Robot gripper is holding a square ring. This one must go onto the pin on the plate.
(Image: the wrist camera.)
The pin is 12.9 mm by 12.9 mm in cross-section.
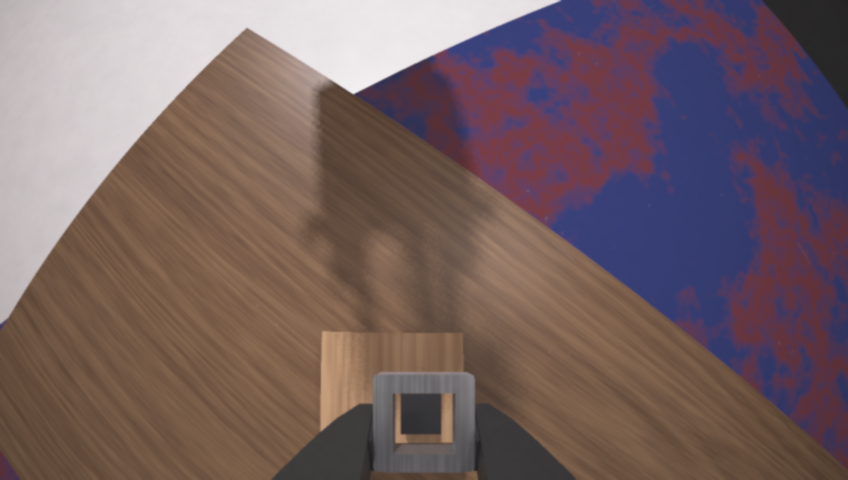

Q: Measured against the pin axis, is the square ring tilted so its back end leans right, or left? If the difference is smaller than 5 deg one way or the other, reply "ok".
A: ok
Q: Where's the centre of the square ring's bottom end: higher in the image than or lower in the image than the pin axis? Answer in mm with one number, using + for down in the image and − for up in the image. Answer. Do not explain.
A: -3
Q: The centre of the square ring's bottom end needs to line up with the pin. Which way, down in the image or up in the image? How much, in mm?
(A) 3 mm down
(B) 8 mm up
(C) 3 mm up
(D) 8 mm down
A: A
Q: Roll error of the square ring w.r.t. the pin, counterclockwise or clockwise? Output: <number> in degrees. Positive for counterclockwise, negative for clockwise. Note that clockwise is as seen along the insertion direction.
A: 0
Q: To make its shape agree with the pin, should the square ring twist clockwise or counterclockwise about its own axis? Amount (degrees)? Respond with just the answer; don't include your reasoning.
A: 0 deg
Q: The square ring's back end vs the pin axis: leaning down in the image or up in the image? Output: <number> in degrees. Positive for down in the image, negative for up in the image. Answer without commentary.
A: 2
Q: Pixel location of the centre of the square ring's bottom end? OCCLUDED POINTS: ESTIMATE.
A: (424, 416)
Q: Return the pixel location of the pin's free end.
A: (421, 414)
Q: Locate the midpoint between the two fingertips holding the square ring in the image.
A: (424, 417)
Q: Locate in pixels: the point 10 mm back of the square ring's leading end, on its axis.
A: (424, 423)
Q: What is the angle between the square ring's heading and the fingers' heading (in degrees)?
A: 29 deg
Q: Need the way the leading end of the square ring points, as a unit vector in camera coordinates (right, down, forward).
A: [0.00, 0.23, 0.97]
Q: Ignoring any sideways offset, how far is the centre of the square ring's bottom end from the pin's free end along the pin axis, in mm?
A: Hard to tell from nearly end-on: roughly 31 to 47 mm. A side view would settle it.
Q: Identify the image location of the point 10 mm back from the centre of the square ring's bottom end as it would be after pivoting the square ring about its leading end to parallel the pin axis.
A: (425, 421)
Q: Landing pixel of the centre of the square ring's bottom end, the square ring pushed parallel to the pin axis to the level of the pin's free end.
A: (420, 405)
